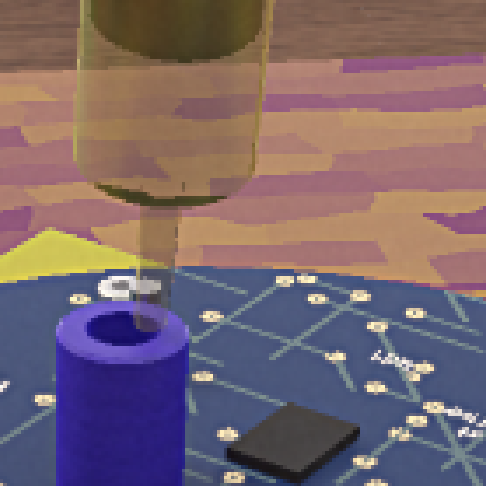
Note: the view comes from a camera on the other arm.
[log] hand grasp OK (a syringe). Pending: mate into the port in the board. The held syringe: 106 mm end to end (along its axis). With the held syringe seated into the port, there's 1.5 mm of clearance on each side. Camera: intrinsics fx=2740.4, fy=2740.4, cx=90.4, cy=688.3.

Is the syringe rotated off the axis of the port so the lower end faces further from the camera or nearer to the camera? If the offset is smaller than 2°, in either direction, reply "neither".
Further
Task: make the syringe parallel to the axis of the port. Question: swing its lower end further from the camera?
No
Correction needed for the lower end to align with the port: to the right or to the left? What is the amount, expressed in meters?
Left, 0.0024 m
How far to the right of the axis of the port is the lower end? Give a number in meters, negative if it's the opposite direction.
0.0024
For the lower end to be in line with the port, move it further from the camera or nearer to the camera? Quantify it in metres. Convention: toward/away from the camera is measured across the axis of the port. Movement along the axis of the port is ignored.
Nearer, 0.0005 m
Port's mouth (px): (122, 328)
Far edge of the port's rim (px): (123, 311)
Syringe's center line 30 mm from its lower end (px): (175, 17)
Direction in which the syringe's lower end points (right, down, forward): [-0.05, 0.71, 0.70]
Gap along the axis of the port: 0.0004 m
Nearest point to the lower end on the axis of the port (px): (123, 324)
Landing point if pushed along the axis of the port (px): (150, 326)
